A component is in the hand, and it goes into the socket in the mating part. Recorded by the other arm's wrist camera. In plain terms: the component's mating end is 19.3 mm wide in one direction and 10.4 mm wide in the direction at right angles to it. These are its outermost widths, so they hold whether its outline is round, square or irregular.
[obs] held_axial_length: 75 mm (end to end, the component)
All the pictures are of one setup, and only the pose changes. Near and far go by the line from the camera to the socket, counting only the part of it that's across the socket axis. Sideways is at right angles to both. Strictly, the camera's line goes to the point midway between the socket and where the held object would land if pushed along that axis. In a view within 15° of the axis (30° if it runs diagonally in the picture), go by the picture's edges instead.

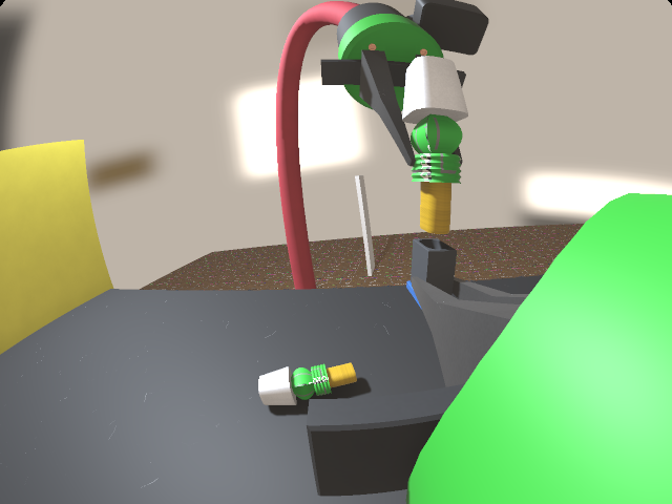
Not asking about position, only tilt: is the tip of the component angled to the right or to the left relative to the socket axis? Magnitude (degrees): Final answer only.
Right, 0.1°
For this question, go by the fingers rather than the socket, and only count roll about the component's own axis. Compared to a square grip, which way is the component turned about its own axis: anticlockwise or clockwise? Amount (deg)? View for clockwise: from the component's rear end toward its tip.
0.0°
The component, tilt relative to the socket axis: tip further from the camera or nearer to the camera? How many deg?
Further, 0.1°
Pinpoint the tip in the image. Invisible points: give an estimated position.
[434, 230]
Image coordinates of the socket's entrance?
[433, 244]
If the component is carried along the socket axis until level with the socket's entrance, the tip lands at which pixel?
[433, 243]

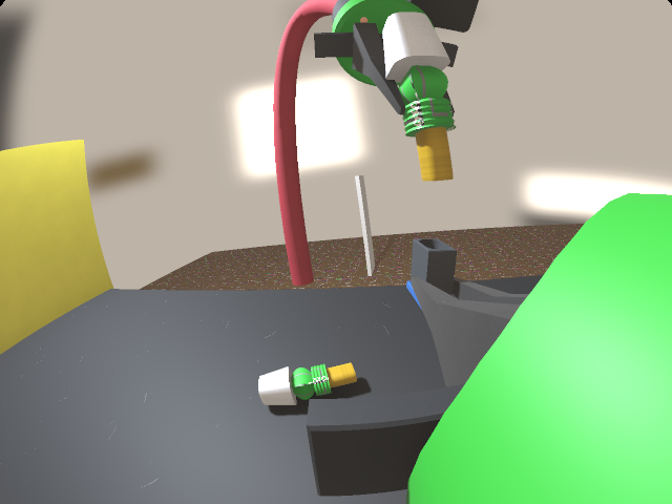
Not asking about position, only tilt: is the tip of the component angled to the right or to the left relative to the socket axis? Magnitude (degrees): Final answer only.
Right, 7.5°
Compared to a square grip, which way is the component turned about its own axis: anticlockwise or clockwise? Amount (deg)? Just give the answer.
0.0°
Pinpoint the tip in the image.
[437, 180]
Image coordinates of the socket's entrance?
[433, 244]
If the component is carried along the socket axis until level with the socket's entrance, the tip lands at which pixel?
[435, 244]

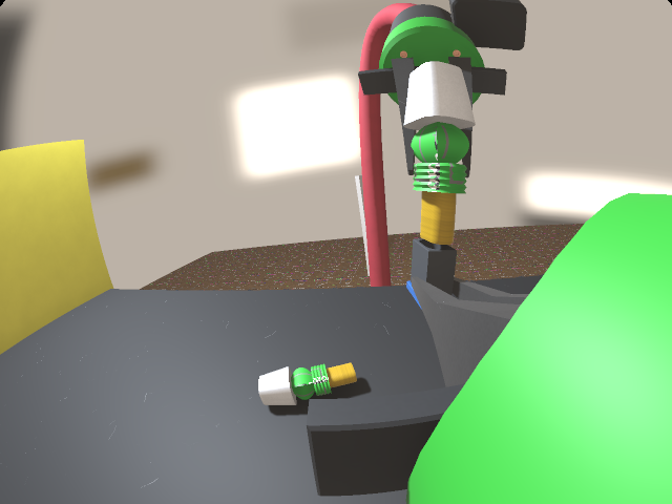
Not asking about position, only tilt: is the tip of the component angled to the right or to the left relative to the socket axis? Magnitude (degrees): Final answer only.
Left, 0.7°
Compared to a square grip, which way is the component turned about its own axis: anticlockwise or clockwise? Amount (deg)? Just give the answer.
Anticlockwise, 31.5°
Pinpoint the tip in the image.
[436, 239]
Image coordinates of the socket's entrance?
[433, 244]
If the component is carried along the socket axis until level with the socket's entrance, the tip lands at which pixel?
[435, 245]

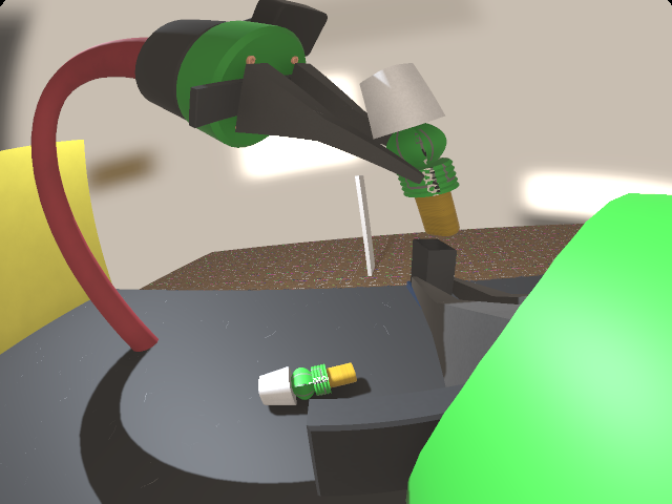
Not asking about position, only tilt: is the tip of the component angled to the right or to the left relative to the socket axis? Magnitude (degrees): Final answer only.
Right, 17.0°
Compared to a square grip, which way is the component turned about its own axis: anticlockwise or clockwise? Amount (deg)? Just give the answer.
Clockwise, 26.1°
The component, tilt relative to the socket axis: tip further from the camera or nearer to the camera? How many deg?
Further, 15.9°
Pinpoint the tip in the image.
[442, 230]
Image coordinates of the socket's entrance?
[433, 244]
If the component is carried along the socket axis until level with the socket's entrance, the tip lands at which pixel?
[441, 240]
